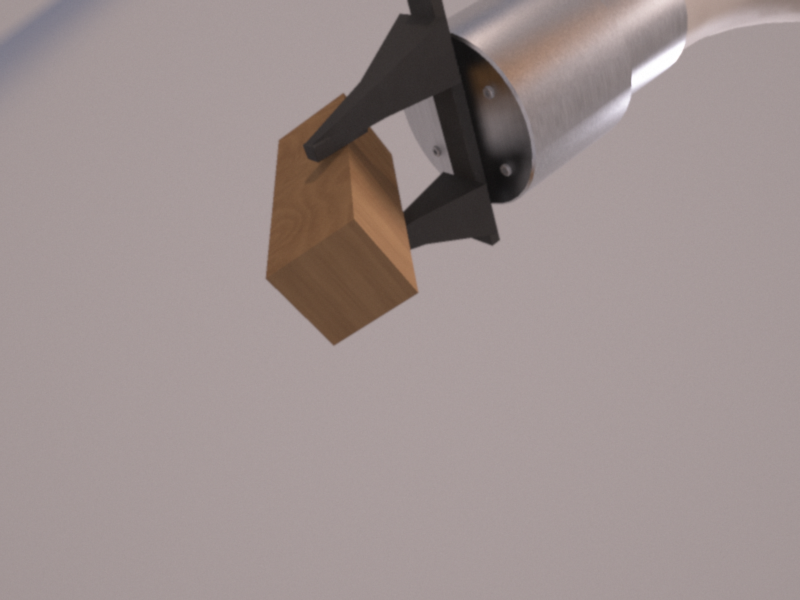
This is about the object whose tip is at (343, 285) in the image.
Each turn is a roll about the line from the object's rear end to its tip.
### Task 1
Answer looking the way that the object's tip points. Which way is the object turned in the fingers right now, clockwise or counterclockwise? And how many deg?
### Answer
Clockwise, 19°
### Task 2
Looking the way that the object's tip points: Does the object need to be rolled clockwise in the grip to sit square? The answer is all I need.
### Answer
No
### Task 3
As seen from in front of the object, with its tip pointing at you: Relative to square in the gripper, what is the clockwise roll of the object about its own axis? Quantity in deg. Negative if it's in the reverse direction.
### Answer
-19
